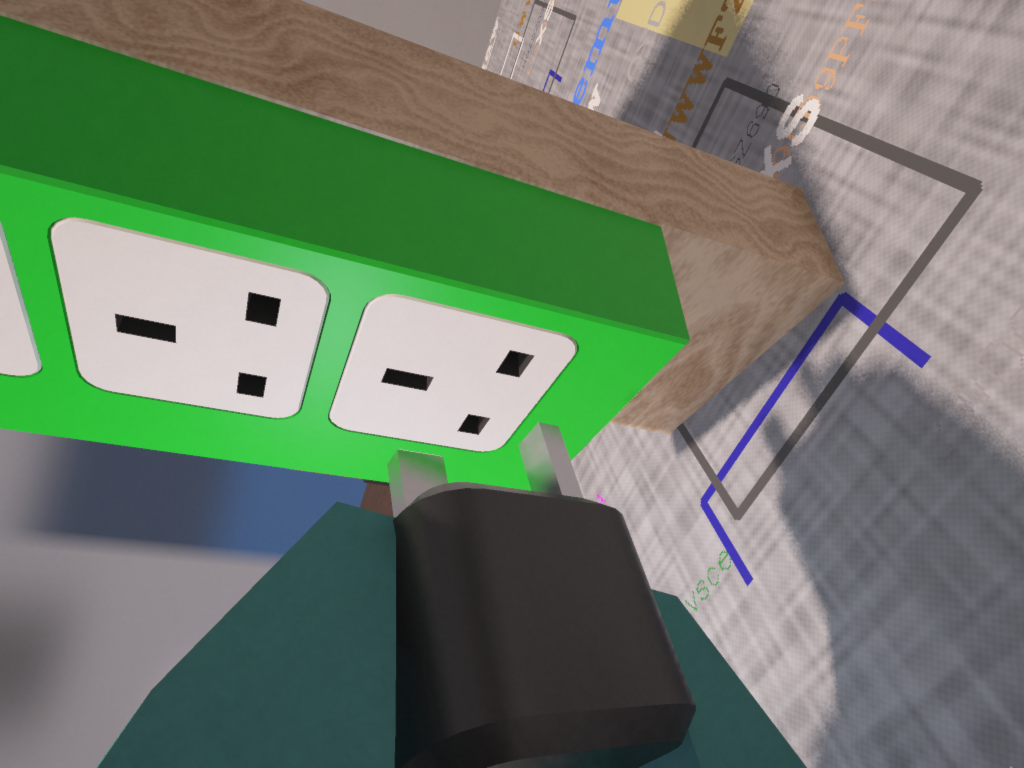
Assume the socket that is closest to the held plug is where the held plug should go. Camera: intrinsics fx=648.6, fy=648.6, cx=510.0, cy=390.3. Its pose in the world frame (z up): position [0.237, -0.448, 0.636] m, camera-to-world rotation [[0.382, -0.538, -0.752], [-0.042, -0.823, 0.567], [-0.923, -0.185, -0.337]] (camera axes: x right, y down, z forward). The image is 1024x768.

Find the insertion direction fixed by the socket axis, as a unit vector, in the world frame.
[0.00, 1.00, 0.00]
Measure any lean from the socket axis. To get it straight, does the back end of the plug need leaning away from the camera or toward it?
Away from the camera
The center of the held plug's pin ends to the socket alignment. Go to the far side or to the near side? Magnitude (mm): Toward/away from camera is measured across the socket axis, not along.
Far side, 5.1 mm
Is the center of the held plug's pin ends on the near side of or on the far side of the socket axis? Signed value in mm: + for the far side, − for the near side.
-5.1
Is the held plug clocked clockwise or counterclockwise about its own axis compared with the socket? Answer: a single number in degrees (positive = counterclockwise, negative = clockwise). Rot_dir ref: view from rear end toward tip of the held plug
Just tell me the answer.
-10
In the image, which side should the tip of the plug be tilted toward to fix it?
Right
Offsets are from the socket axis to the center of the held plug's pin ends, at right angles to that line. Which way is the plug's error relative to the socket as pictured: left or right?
Right
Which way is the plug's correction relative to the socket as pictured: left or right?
Left
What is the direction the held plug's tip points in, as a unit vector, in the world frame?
[-0.16, 0.98, 0.13]
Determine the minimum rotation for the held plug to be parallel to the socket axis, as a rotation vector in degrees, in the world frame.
[-7, 0, -9]
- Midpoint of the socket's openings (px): (446, 387)
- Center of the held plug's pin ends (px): (456, 464)
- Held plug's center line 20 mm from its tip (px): (478, 575)
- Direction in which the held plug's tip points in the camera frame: [-0.22, -0.74, 0.63]
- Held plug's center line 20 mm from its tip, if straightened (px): (455, 583)
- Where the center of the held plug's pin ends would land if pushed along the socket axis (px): (456, 371)
